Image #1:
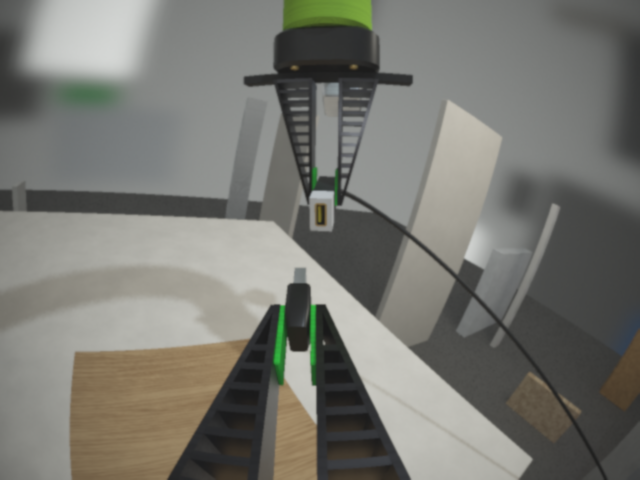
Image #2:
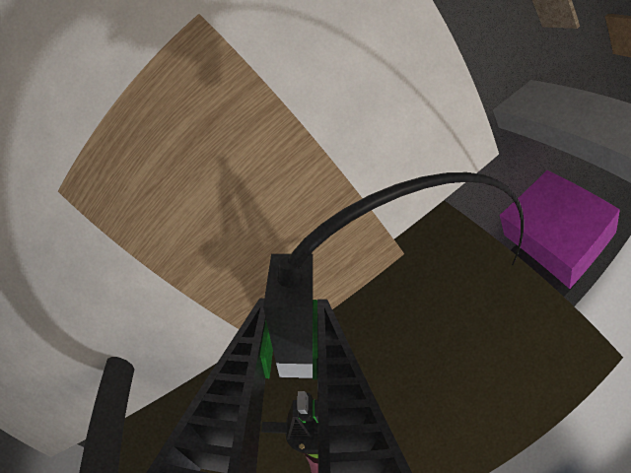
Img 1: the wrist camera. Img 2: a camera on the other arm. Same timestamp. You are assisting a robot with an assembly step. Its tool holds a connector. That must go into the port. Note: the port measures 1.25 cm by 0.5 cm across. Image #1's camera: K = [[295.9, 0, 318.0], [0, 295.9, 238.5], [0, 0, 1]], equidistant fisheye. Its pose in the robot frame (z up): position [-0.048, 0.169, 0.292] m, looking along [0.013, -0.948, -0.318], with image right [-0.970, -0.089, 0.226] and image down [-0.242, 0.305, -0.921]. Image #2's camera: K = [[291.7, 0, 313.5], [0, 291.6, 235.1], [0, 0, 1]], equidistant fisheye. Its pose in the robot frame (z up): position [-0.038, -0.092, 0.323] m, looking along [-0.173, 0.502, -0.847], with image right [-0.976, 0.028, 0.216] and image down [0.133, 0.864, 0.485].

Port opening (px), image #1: [320, 214]
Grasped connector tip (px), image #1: [301, 279]
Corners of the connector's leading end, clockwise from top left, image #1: [294, 267], [306, 266], [307, 291], [296, 291]
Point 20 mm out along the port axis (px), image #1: [316, 230]
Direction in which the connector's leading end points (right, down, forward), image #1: [-0.01, -0.51, 0.86]
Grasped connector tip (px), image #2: [301, 400]
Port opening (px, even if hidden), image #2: [296, 355]
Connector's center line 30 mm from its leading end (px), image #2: [308, 410]
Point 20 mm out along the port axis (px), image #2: [298, 374]
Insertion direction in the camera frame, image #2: [0.00, -0.77, -0.64]
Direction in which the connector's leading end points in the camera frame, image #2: [-0.13, -0.72, -0.68]
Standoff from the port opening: 63 mm
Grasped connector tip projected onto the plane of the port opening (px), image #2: [295, 353]
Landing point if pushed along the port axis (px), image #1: [320, 215]
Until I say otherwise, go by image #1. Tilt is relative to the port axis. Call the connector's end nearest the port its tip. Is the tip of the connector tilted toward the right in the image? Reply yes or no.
no
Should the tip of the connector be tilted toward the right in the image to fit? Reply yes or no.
yes
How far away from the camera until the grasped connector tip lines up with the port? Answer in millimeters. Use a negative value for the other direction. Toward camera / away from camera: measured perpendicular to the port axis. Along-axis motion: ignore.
-1
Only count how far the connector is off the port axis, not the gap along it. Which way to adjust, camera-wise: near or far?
Near.
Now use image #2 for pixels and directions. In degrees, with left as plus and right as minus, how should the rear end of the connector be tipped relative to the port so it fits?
+8°
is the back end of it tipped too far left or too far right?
right
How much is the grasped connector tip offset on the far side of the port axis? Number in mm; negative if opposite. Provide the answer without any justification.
+1
